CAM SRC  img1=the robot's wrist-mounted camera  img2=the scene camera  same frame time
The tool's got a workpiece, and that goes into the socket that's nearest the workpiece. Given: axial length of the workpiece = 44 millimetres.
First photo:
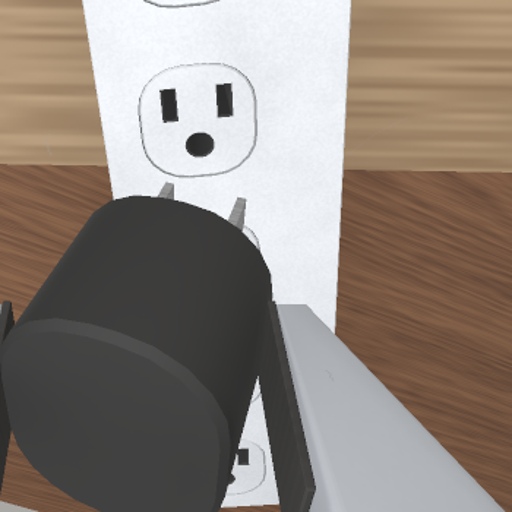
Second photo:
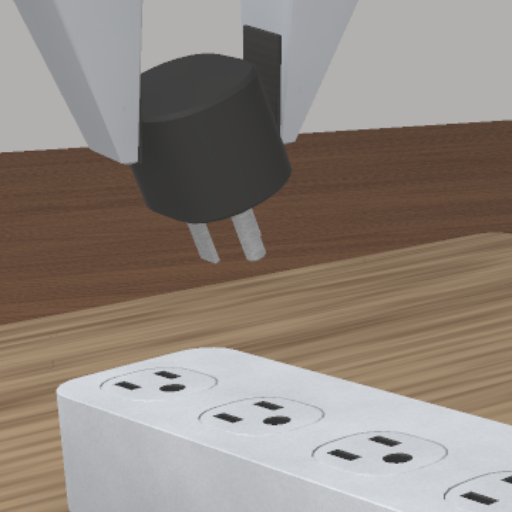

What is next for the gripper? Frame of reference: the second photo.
Tilt the workpiece's back end 15° to the right and 13° further from the camera, pivoting on its leading end. Twist it 6° anticlockwise, as seen from its back end. Shift the workpiece 1.8 mm to the right. Then push it straight in.
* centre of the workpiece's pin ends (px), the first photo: (203, 226)
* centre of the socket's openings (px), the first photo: (198, 123)
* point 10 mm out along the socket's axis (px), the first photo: (201, 143)
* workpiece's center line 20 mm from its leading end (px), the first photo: (167, 304)
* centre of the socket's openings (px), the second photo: (261, 415)
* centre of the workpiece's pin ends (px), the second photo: (243, 252)
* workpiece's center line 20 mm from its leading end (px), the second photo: (215, 178)
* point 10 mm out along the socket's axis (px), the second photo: (259, 376)
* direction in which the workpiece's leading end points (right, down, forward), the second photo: [0.26, 0.81, 0.52]
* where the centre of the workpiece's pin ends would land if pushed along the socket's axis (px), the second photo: (254, 416)
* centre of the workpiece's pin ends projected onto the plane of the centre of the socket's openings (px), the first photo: (190, 121)
